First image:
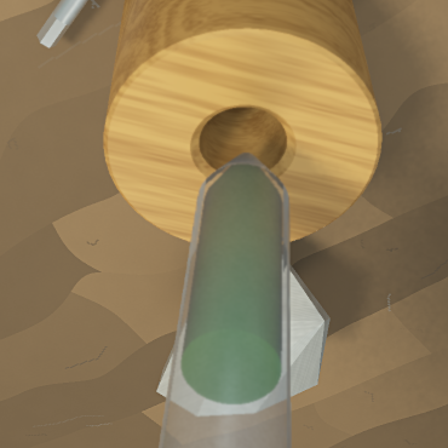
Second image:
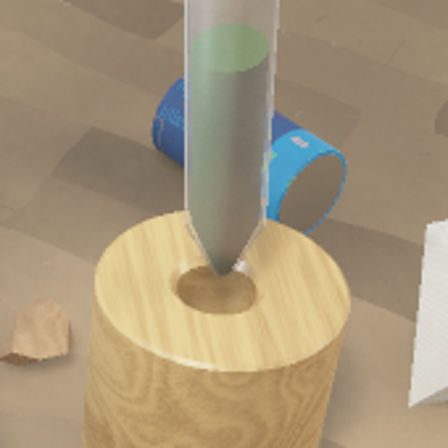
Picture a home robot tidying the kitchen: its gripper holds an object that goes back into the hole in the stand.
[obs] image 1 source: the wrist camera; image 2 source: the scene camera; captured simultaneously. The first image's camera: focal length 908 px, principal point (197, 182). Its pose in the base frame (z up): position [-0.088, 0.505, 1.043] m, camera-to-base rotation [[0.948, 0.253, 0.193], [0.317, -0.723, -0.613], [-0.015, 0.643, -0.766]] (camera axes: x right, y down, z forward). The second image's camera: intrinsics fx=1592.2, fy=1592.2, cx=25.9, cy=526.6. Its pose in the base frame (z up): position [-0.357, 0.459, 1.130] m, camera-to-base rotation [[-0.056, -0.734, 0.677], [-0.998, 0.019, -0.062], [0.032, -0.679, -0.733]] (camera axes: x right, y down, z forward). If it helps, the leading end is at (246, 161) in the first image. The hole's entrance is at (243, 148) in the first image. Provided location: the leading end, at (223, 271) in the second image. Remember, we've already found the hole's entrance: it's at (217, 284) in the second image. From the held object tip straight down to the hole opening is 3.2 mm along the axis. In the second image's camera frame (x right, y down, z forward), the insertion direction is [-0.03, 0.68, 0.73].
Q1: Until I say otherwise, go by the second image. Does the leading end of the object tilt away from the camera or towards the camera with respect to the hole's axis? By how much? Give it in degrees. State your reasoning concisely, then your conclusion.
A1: Leading end at (223, 271)
50 mm back along its center line: (228, 115)
If it were straight, that would be at (249, 99)
The difference has a component of 15.8 px towards the camera
At about 2.38 px/mm, that's 15.8 / 2.38 = 6.6 mm
Its back end leans asin(6.6 / 50) = 8° that way, so its leading end points away from the camera
Answer: 8° away

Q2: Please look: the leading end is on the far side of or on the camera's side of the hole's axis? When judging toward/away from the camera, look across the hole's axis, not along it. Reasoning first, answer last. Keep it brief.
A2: The second image: leading end at (223, 271), hole at (217, 284)
The first image: leading end at (246, 161), hole at (243, 148)
Let g be the gap along the axis, d the offset away from the second image's camera, and s the offset to the right in the second image
s ≈ 0.9 mm
In the second image it looks 3.4 mm out along the axis: 0.79 g + 0.61 d = 3.4
In the first image it looks 0.6 mm across the axis (right is positive): 0.82 d - 0.58 s = 0.6
Solving: g = 3.2 mm, d = 1.4 mm
Answer: far side

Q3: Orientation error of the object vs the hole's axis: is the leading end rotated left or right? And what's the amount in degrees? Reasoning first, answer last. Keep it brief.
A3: Leading end at (223, 271)
50 mm back along its center line: (228, 115)
If it were straight, that would be at (249, 99)
The difference has a component of 18.8 px left
At about 4.36 px/mm, that's 18.8 / 4.36 = 4.3 mm
Its back end leans asin(4.3 / 50) = 5° that way, so its leading end points right
Answer: 5° right
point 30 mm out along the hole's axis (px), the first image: (246, 236)
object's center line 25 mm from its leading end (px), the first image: (241, 222)
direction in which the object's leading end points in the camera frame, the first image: [0.08, -0.52, 0.85]
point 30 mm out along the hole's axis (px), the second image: (232, 186)
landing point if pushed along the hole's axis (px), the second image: (221, 281)
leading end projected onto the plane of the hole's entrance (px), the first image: (245, 153)

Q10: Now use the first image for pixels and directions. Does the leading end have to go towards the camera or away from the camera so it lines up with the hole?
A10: towards

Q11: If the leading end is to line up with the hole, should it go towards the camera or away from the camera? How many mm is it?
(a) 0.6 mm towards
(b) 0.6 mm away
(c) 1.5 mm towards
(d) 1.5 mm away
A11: c

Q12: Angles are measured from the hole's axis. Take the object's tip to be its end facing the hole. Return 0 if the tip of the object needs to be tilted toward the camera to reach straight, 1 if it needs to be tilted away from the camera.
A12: 0

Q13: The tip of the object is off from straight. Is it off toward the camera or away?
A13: away
